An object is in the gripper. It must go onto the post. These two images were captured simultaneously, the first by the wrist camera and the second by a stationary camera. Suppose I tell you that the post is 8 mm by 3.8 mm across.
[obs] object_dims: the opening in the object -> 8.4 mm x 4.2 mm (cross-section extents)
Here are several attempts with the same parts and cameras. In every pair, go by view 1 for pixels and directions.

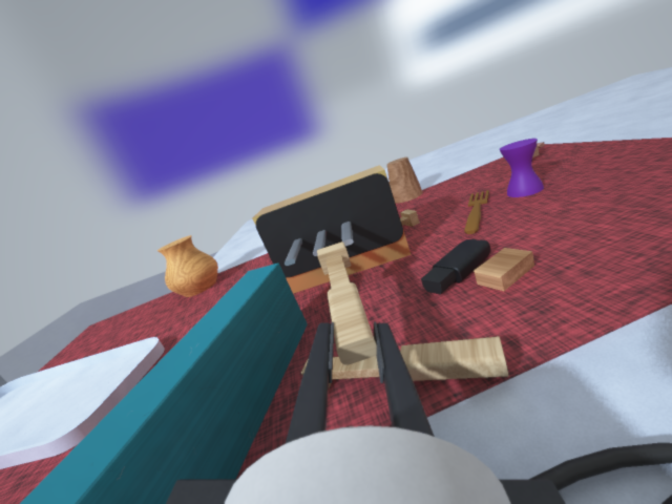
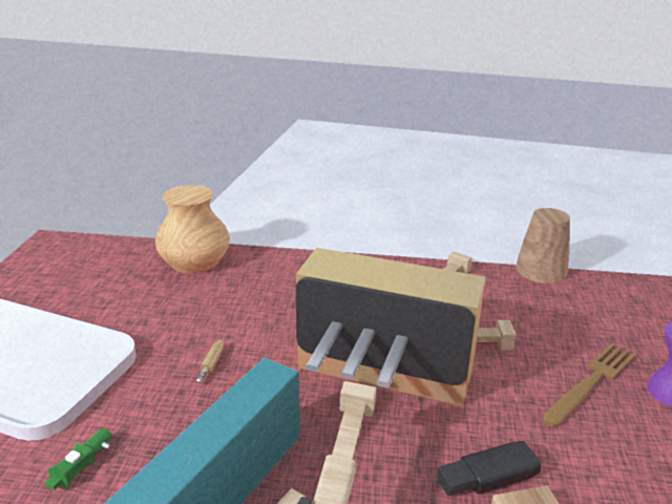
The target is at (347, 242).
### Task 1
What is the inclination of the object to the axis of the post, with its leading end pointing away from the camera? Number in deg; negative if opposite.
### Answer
-3
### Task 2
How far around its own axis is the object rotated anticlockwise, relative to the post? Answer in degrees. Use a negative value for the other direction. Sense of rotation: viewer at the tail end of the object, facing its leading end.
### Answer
-3
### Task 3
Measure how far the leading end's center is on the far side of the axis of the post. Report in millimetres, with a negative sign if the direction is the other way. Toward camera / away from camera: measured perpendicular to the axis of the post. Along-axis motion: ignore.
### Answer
5.9
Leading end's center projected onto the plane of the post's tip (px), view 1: (333, 250)

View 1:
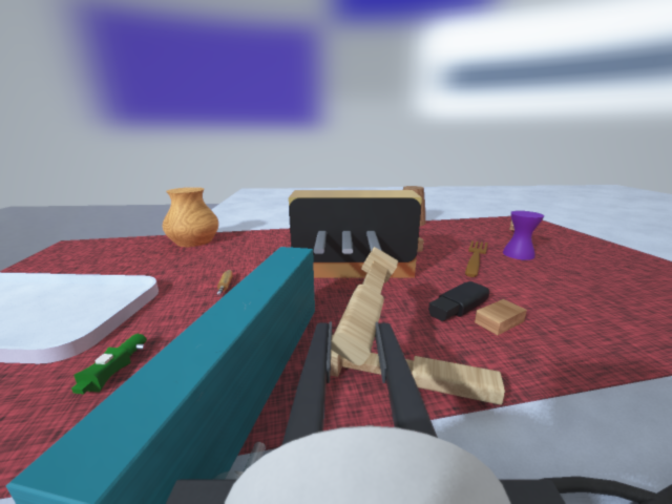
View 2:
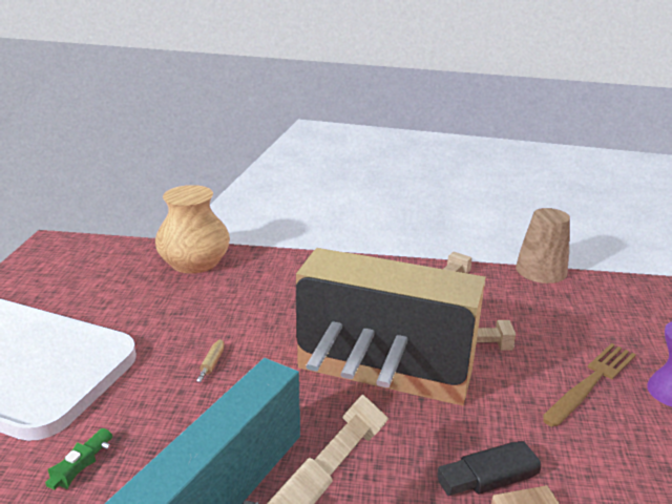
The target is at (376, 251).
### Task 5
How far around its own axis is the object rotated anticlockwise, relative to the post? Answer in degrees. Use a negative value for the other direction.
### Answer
-28
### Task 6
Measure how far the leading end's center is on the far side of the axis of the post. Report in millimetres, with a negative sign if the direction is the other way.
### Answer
-2.2
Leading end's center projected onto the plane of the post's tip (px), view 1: (376, 248)
